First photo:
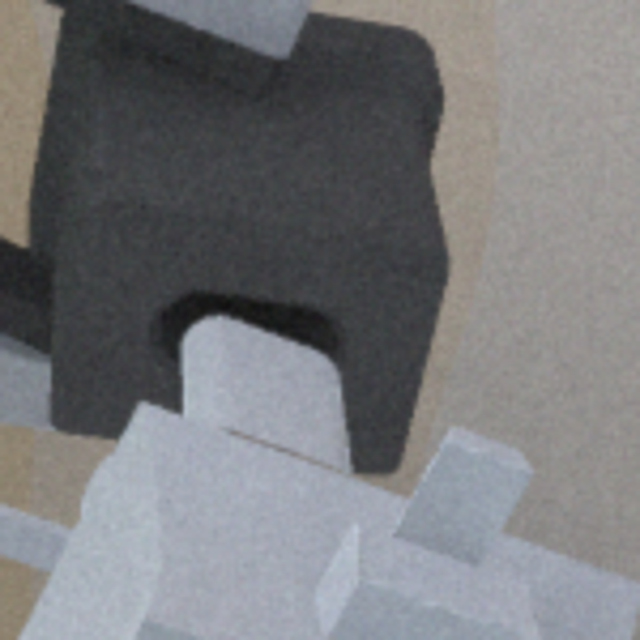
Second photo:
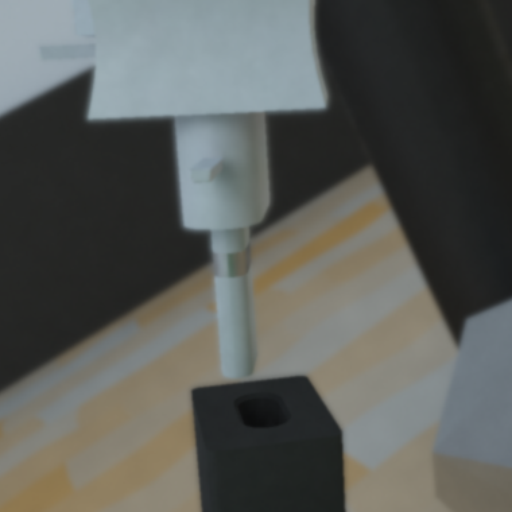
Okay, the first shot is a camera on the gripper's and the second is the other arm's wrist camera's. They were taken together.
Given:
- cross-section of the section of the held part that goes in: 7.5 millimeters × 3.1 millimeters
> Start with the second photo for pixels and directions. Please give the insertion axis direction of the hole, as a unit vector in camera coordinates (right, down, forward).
[0.05, 0.96, 0.27]
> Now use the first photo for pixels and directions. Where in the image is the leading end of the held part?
(260, 361)
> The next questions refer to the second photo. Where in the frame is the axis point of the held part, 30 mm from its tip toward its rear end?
(217, 43)
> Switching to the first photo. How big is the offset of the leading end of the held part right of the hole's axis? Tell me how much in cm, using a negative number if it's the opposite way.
0.05
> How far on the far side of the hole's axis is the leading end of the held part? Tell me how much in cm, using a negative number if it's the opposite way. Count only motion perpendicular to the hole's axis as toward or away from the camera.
-0.17
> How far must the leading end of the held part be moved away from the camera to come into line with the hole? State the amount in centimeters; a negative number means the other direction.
0.17
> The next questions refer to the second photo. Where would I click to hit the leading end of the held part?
(240, 365)
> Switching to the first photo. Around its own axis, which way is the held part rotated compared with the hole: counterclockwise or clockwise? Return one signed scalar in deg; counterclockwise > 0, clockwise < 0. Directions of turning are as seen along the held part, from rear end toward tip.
-14
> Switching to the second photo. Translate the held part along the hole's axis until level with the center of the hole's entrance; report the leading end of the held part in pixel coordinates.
(243, 411)
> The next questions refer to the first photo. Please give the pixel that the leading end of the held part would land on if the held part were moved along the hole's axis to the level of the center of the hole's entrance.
(255, 309)
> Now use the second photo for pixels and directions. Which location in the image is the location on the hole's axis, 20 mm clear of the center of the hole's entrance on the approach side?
(248, 208)
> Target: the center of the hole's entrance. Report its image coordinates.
(261, 409)
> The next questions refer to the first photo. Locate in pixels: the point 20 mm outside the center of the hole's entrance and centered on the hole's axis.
(269, 587)
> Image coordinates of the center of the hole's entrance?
(248, 342)
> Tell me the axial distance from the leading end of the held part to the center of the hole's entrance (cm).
0.48 cm
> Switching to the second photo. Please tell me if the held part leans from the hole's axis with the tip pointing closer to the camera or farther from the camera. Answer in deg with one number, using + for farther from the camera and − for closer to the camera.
0
